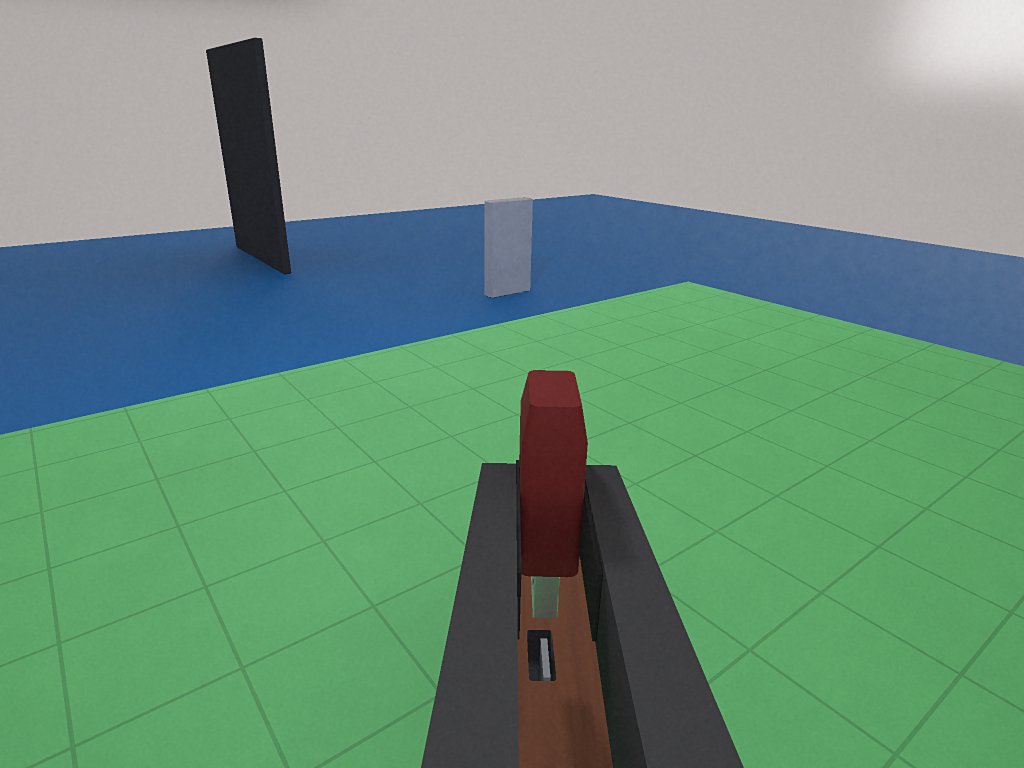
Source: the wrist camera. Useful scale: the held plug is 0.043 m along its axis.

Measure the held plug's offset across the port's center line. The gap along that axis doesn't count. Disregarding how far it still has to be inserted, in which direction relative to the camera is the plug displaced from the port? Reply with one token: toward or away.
away
